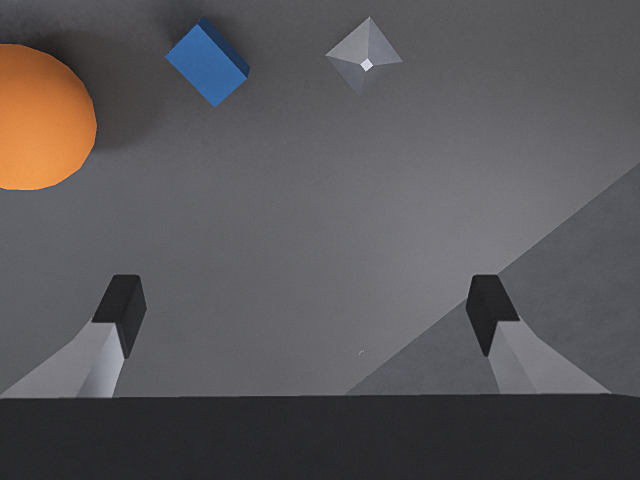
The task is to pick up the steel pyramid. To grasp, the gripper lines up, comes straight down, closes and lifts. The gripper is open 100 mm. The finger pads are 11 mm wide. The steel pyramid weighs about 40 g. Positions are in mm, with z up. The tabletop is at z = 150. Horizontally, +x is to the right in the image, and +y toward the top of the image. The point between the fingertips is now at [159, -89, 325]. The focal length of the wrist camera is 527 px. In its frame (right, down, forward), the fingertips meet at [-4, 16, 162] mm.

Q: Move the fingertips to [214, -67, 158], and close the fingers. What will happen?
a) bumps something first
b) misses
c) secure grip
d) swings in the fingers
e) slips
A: e

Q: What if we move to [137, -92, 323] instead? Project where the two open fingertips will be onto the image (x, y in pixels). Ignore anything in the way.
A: [75, 296] and [395, 295]

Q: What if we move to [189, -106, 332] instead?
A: [245, 347] and [559, 345]
